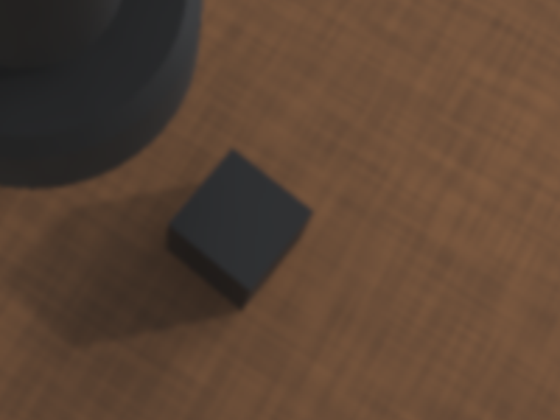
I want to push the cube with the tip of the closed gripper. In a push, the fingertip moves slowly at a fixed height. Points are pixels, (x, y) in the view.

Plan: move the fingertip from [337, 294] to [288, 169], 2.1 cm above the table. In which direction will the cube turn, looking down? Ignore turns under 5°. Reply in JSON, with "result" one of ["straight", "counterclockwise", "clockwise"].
{"result": "counterclockwise"}
